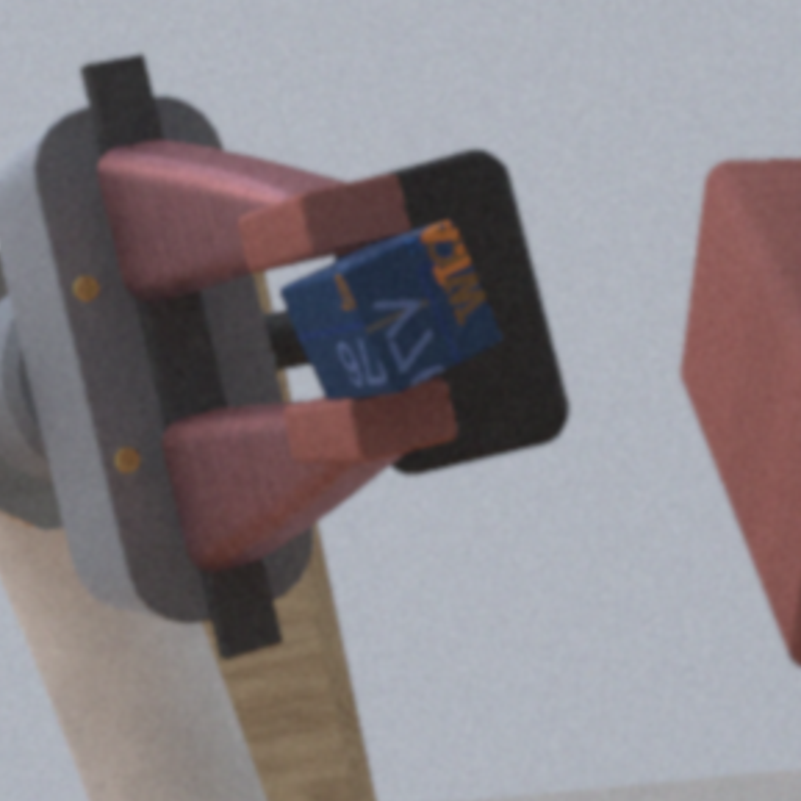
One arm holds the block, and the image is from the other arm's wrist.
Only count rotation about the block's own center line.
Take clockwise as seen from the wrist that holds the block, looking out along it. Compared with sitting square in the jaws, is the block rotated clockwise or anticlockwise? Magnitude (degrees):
clockwise, 11°

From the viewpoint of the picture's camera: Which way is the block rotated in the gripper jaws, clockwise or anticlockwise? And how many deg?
anticlockwise, 11°

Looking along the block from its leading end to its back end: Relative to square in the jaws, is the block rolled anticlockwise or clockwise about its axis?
anticlockwise

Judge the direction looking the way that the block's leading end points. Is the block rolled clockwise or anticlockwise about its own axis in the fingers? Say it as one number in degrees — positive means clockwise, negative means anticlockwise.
11
